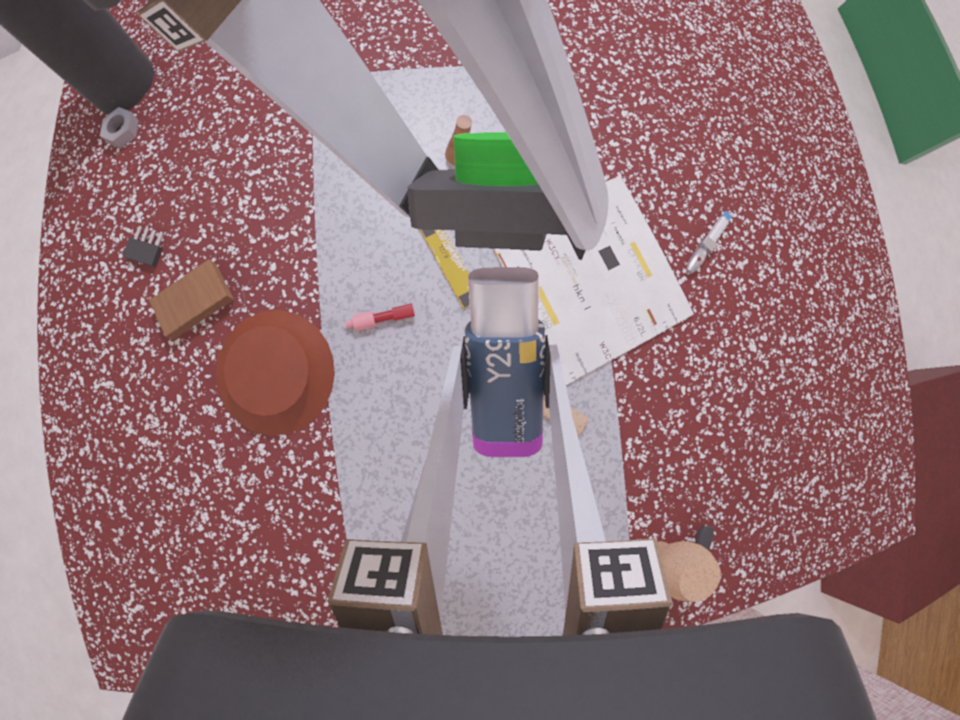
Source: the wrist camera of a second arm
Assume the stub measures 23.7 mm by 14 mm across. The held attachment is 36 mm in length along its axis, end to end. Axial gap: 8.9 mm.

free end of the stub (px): (503, 275)
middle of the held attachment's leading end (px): (502, 239)
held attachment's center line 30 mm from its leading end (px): (501, 154)
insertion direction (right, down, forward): [0.05, 0.83, 0.56]
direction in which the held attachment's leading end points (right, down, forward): [0.03, 0.85, 0.52]
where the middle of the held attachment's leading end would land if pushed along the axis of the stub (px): (503, 263)
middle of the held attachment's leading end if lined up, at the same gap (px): (502, 251)
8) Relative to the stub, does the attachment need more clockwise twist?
No.
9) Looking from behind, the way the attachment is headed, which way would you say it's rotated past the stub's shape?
Clockwise.
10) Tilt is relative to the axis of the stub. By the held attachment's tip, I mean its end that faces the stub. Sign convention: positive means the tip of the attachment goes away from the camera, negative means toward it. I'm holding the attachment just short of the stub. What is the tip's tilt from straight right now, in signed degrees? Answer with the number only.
-2
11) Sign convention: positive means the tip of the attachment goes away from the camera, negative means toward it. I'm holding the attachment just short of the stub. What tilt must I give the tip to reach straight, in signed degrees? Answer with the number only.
2
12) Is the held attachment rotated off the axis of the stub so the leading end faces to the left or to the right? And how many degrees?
left, 1°
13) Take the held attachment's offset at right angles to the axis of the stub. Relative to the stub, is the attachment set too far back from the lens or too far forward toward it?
Too far back from the lens, 10.2 mm.
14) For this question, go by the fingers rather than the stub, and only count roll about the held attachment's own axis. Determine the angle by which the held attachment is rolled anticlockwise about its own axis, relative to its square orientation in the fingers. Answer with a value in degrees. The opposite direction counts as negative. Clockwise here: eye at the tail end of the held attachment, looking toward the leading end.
22
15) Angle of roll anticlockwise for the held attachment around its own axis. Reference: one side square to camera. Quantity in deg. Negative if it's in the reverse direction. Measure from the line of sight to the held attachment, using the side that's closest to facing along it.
-10
